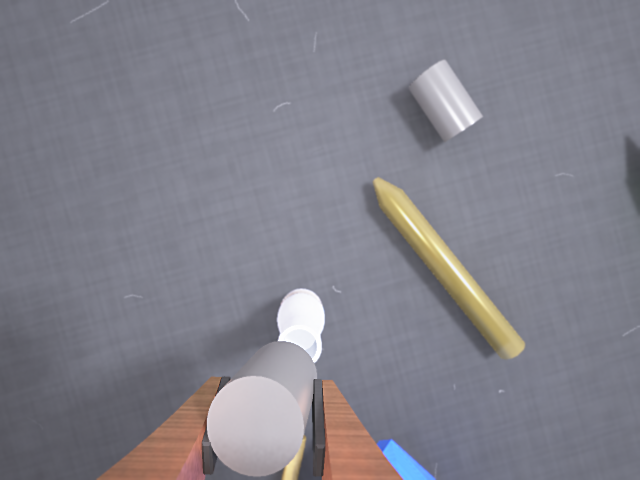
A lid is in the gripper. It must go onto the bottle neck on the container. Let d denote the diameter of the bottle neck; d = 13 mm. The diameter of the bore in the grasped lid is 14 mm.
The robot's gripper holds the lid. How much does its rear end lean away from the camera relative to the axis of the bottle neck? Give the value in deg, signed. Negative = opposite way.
-2
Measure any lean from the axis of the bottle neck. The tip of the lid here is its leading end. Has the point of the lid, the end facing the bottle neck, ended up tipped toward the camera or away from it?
Away from it
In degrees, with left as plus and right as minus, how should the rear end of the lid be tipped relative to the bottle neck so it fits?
-7°
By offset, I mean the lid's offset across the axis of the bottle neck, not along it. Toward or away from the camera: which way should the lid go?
Toward the camera
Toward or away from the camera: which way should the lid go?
Toward the camera
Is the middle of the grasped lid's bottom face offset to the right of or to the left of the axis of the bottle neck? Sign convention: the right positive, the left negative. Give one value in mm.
-3.8
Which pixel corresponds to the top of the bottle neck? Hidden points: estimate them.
(299, 346)
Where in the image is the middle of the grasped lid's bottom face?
(282, 376)
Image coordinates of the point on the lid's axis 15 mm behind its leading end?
(270, 398)
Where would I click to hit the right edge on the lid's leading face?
(316, 381)
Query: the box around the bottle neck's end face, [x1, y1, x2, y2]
[277, 325, 321, 368]
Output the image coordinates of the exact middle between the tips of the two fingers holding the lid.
(272, 390)
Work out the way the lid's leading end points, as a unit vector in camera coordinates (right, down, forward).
[0.08, 0.04, 1.00]
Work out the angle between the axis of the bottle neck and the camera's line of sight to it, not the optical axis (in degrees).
16
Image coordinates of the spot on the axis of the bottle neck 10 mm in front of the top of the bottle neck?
(298, 357)
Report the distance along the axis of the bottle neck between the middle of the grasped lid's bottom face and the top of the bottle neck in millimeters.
16.5 mm
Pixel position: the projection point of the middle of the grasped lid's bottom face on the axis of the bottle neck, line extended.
(298, 365)
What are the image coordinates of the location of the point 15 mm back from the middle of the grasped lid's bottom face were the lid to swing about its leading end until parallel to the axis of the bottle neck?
(278, 400)
